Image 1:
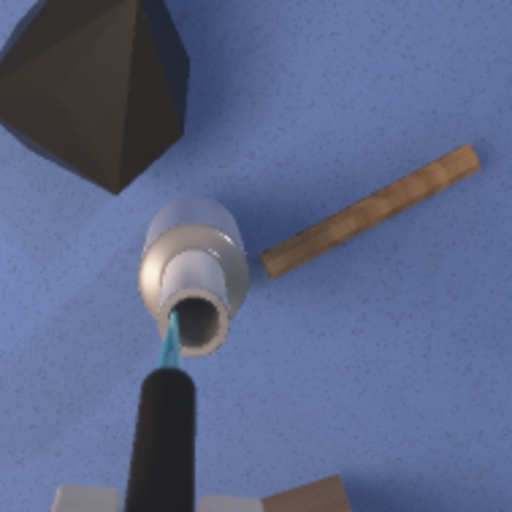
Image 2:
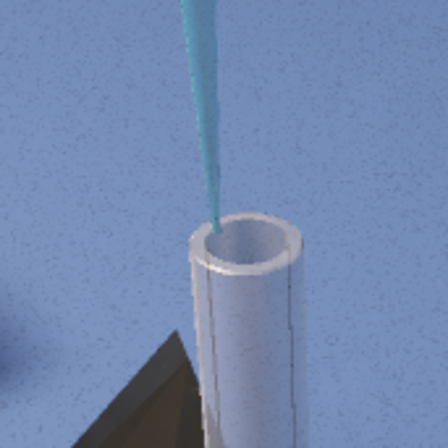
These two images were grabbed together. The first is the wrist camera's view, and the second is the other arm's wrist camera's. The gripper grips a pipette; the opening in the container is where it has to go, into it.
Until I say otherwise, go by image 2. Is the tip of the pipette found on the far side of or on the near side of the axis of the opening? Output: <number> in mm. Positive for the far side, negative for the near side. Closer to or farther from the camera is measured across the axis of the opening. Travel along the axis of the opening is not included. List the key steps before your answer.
Tip at (216, 232), opening at (246, 241)
Gap along the axis ≈ 0.2 mm
Pushed straight in, it lands at (216, 233)
Its miss has a component of 9.0 px to the far side
Scale that way ≈ 3.8 px/mm
Offset = 9.0 / 3.8 = 2.4 mm
Answer: 2.4
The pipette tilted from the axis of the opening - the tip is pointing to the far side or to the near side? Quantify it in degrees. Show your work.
If it were straight, the pipette would be seen about 59° from end-on
It's seen about 54° from end-on
Its back end leans 59 - 54 = 5° to the near side, so its tip points to the far side
Answer: 5° to the far side
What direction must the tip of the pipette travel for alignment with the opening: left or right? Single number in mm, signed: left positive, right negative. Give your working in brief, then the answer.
Tip at (216, 232), opening at (246, 241)
Gap along the axis ≈ 0.2 mm
Pushed straight in, it lands at (216, 233)
Its miss has a component of 29.8 px left
Scale that way ≈ 7.06 px/mm
Offset = 29.8 / 7.06 = 4.2 mm
Answer: -4.2
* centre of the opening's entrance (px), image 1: (193, 322)
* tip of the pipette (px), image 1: (174, 313)
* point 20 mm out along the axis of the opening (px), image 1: (193, 342)
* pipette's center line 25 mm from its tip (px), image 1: (172, 346)
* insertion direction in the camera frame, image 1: [0.06, -0.30, 0.95]
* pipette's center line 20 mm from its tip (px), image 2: (206, 107)
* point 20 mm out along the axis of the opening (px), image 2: (240, 111)
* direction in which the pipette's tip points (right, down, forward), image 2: [-0.02, 0.65, 0.76]
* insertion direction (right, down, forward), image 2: [-0.02, 0.70, 0.71]
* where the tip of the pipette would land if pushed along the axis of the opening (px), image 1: (174, 313)
